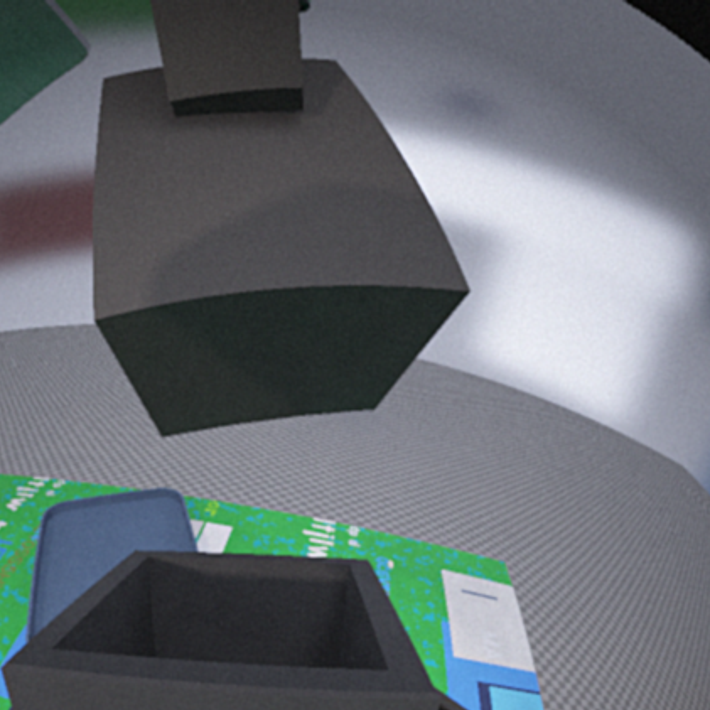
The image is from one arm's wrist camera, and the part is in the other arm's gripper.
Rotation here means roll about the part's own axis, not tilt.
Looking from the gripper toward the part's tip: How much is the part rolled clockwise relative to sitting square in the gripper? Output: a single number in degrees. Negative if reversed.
-9.7
